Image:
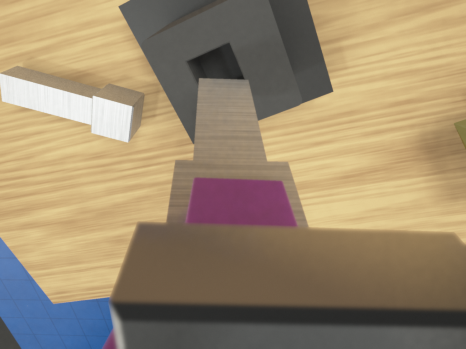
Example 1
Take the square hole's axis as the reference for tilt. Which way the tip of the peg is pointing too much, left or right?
It points too much to the left.
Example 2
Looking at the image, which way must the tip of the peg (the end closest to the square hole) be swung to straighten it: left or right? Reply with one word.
right
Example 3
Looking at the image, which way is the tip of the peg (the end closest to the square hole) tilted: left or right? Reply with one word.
left
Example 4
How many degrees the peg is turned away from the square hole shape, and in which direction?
27° clockwise
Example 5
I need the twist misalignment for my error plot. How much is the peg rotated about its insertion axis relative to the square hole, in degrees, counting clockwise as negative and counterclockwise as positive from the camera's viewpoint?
-27°
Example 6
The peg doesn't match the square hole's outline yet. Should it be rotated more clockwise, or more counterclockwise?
It should be rotated more counterclockwise.
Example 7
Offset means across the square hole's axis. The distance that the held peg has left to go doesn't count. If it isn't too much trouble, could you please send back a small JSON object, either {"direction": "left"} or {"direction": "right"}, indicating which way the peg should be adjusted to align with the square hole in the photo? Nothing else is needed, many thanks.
{"direction": "left"}
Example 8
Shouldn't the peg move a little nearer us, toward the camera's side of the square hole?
Yes
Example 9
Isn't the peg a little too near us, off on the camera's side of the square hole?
No
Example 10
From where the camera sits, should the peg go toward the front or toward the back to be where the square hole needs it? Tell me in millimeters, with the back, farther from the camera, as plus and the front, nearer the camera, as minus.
-3.7 mm
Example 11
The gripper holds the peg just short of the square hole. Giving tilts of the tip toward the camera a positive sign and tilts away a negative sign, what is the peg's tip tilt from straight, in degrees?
+3°
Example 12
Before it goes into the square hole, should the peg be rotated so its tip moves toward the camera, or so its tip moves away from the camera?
It should be rotated so its tip moves away from the camera.
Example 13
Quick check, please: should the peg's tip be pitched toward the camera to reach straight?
No
